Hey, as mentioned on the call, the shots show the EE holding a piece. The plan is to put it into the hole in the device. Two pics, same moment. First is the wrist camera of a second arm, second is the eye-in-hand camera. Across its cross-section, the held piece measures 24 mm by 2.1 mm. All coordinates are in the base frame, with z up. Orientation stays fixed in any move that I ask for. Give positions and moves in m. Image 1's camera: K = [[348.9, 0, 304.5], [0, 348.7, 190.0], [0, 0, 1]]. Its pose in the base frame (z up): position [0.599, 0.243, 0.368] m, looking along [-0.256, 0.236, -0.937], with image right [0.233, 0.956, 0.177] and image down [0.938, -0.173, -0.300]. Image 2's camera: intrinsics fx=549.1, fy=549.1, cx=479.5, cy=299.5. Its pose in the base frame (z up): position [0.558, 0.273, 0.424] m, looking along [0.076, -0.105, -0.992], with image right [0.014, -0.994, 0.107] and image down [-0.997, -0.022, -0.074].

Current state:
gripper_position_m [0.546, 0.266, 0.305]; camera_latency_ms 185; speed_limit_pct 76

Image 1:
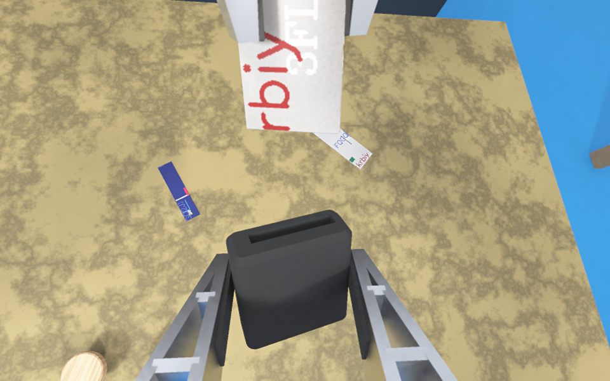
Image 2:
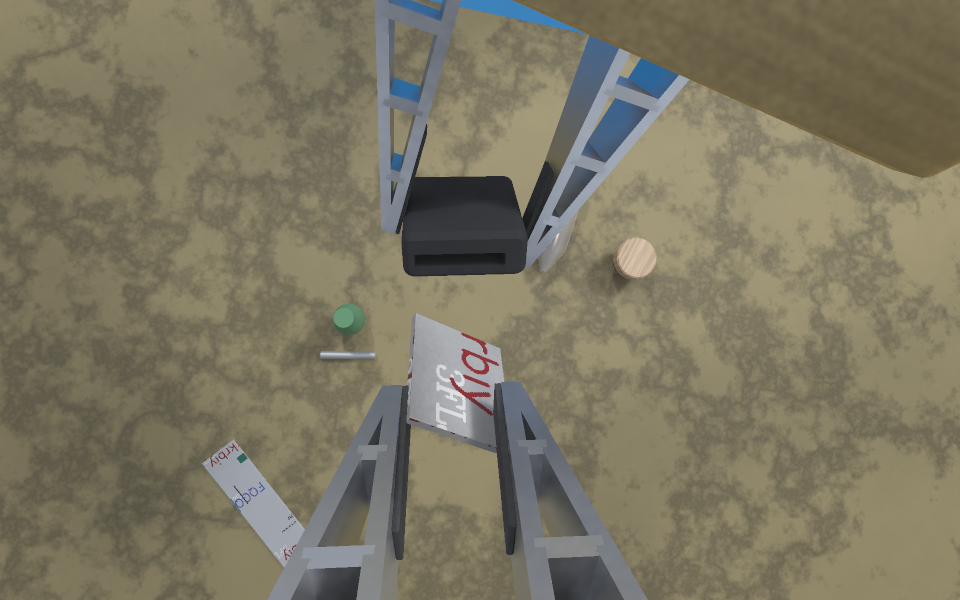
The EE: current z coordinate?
0.305 m
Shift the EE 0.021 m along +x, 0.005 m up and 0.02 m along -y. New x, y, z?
[0.567, 0.246, 0.310]
